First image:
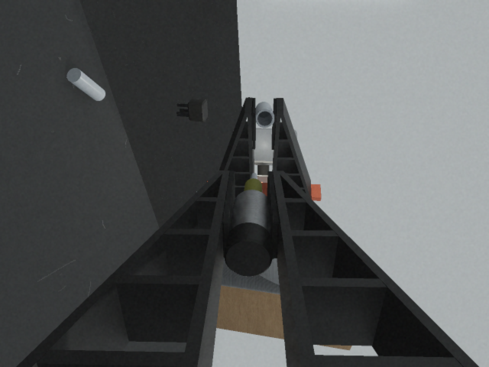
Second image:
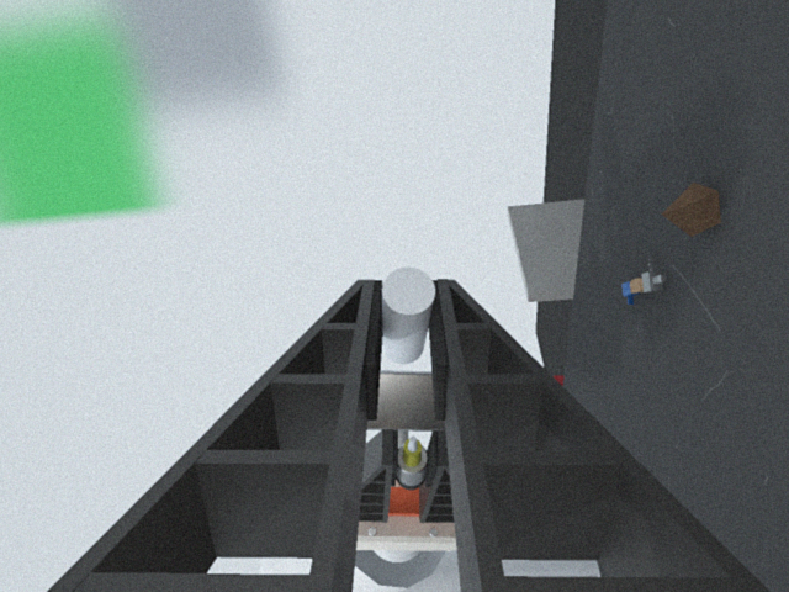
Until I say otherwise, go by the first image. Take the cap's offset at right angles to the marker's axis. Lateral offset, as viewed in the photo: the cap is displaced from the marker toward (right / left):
Right
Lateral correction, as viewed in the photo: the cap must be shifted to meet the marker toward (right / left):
Left
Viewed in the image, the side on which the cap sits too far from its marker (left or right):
Right
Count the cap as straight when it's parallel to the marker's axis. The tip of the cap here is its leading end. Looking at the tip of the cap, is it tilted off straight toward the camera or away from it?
Toward
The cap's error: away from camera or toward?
Toward the camera.
